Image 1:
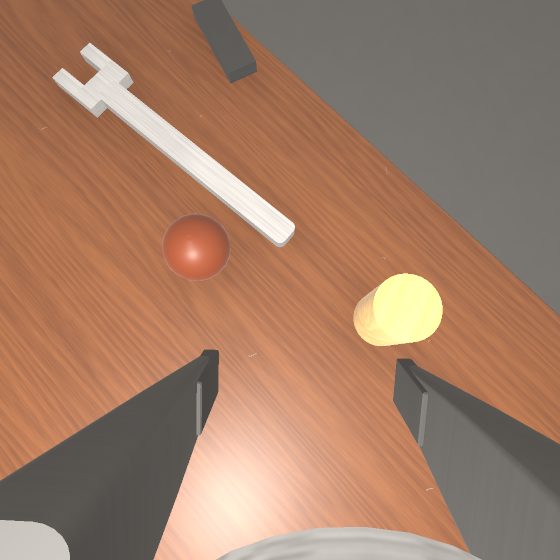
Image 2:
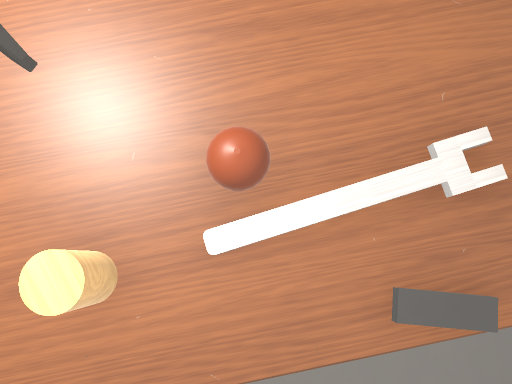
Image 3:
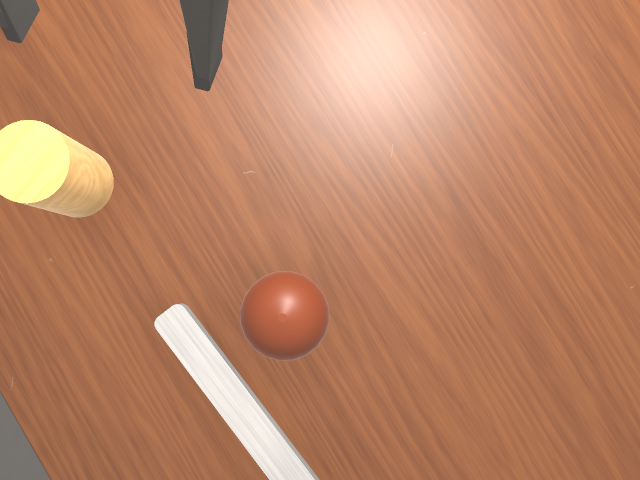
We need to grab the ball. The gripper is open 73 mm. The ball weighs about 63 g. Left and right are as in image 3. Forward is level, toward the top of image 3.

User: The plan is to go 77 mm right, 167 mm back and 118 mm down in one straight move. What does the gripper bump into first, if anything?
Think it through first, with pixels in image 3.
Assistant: Path of the gripper's tip: [116, 48] to [306, 405]
Height above the table: 195 mm to 77 mm
Nothing is in the way.
Answer: Nothing
